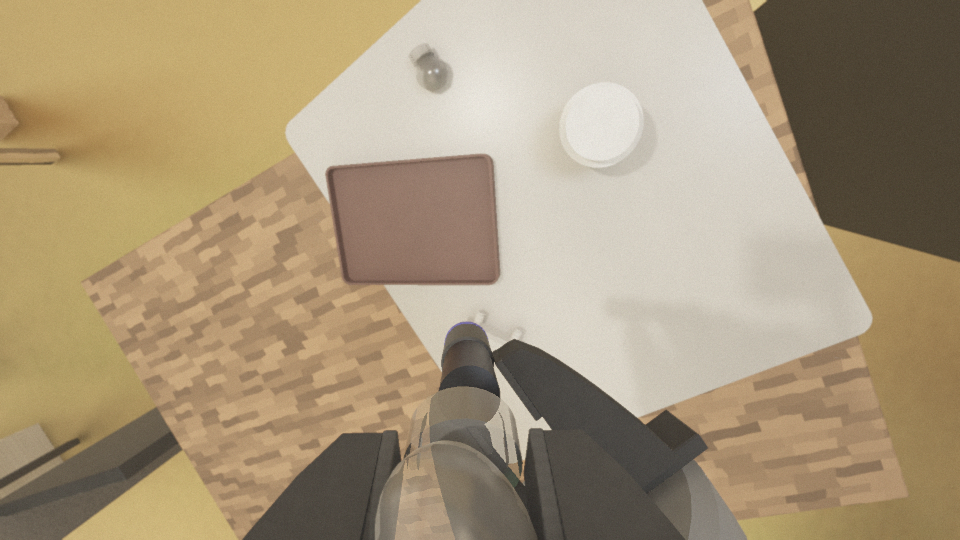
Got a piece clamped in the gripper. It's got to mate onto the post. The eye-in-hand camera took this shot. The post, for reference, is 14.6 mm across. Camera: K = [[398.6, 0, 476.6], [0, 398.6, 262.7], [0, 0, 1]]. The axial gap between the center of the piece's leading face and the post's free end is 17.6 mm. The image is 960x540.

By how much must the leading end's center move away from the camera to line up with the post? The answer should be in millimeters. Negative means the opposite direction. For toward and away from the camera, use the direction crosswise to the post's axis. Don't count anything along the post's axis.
0
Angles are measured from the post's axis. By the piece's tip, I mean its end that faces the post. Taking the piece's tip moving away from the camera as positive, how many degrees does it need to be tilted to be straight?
19°
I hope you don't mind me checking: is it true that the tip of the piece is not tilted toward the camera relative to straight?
No
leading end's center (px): (463, 430)
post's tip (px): (469, 396)
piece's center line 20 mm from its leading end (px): (462, 533)
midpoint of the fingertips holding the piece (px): (463, 451)
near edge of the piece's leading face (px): (461, 385)
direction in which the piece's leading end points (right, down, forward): [-0.03, -0.33, 0.94]
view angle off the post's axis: 19°
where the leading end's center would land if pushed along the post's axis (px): (462, 398)
